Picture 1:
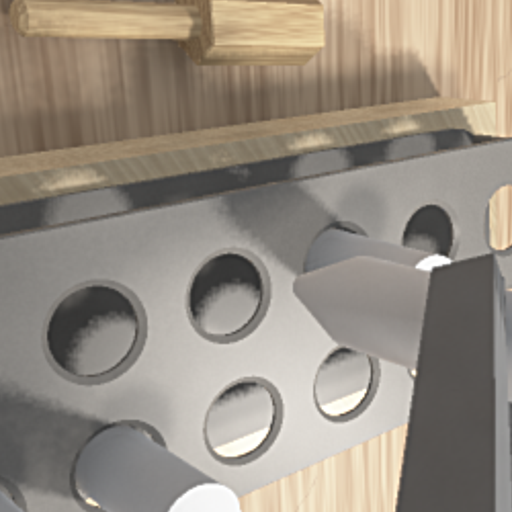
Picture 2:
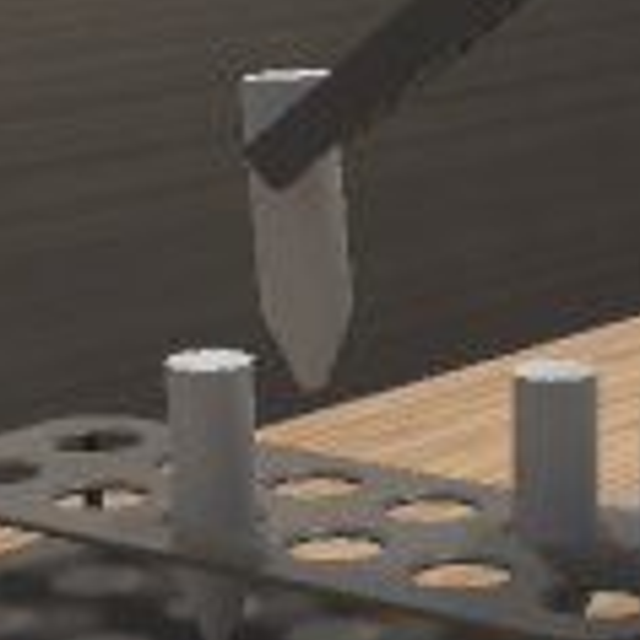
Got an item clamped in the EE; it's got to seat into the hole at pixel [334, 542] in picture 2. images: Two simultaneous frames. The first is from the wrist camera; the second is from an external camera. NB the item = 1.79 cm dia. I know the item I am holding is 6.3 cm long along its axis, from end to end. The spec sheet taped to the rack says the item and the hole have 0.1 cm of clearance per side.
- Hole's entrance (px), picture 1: (230, 296)
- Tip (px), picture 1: (300, 286)
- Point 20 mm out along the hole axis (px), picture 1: (279, 314)
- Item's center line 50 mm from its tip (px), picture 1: (499, 342)
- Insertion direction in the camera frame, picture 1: [-0.70, -0.24, 0.67]
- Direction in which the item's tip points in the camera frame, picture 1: [-0.77, -0.23, 0.60]
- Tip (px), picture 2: (313, 387)
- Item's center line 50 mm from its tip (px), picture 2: (291, 140)
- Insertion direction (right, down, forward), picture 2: [-0.01, 0.98, 0.21]
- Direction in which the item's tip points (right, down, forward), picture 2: [0.06, 0.99, 0.15]
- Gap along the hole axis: 36.4 mm
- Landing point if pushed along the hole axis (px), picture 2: (318, 560)
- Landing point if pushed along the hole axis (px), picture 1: (205, 254)
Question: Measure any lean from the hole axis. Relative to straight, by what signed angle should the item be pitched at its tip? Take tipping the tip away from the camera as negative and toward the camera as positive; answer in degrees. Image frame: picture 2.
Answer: -4.0°
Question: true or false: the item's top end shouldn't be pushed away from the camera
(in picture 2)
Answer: true
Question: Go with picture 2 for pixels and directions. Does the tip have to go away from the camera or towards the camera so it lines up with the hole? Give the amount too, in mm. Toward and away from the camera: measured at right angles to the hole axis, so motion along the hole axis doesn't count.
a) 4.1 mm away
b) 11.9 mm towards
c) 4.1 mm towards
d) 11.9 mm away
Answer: d
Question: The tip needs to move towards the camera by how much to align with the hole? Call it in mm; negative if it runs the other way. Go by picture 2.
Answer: -11.9
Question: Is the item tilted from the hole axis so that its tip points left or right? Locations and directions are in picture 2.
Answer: Right
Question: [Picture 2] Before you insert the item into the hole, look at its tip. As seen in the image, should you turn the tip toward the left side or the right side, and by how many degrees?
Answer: The left side, 3.6 degrees
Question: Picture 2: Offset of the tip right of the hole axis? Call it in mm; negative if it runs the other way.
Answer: -3.4
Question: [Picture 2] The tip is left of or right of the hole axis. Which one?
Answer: Left
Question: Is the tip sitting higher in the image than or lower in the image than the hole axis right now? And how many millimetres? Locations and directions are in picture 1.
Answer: Higher, 7.2 mm
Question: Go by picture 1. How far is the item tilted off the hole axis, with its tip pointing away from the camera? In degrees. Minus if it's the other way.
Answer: -5.0
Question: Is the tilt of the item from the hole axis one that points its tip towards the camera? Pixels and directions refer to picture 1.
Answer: Yes
